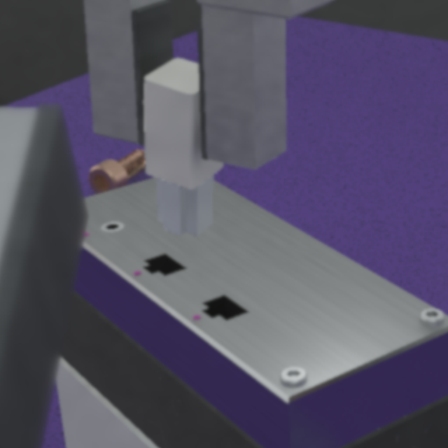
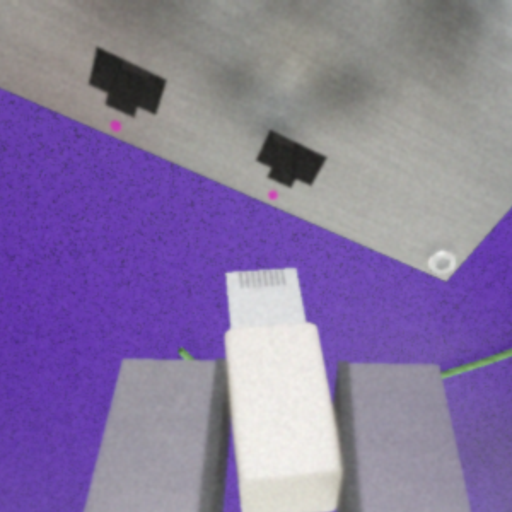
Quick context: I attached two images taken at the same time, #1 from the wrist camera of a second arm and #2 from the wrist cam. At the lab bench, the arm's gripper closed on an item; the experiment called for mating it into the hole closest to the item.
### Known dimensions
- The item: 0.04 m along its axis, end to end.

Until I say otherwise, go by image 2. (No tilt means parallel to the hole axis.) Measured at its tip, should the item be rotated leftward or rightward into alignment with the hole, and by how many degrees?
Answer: Rightward, 9°
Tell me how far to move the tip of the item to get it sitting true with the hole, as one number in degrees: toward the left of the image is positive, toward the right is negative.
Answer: -9°
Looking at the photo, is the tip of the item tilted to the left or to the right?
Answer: To the left.
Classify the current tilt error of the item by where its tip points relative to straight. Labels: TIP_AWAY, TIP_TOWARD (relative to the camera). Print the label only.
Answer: TIP_TOWARD
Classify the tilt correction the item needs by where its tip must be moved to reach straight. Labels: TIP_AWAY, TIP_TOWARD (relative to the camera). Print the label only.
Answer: TIP_AWAY
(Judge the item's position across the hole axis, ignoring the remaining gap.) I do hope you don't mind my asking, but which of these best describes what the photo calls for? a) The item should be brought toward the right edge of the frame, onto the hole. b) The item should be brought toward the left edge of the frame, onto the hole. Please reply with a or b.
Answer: a
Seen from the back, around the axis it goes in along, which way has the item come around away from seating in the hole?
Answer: Counterclockwise
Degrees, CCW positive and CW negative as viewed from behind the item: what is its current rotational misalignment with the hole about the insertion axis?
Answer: 24°
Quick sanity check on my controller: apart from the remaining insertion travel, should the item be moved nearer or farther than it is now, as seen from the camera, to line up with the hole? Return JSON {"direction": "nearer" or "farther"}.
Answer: {"direction": "nearer"}
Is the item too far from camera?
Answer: Yes
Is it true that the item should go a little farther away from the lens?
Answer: No
